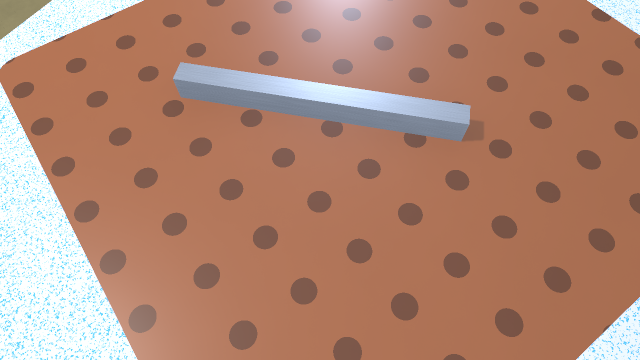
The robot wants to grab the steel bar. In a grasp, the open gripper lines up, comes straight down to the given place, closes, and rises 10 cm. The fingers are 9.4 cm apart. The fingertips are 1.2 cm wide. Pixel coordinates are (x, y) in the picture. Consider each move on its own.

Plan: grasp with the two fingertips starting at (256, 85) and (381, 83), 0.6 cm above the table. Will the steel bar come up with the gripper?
No

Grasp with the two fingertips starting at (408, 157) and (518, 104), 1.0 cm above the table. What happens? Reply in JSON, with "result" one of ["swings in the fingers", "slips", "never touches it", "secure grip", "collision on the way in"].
{"result": "slips"}

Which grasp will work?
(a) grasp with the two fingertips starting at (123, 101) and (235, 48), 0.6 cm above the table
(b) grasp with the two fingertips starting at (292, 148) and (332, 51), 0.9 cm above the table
(b)

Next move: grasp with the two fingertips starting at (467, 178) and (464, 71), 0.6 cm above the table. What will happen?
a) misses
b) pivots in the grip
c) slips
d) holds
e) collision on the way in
b

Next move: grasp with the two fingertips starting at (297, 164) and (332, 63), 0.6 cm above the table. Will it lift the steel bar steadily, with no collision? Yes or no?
Yes

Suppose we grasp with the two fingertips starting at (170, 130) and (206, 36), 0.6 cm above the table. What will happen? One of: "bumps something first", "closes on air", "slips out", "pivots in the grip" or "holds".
pivots in the grip

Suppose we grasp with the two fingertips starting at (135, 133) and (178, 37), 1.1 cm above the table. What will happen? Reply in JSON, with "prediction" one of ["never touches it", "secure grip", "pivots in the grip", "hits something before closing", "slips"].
{"prediction": "never touches it"}

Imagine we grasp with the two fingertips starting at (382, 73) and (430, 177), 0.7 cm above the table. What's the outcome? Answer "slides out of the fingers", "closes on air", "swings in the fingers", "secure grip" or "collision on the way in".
swings in the fingers

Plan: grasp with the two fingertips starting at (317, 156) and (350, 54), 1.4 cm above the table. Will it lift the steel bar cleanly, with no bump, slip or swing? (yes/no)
yes

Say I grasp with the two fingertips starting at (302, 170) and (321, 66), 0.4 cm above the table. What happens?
It's held firmly, and lifts cleanly.

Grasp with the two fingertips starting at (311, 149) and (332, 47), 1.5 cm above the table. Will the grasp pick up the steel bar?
Yes

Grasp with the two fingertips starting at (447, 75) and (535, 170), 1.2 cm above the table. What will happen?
The fingers miss it, and close on air.
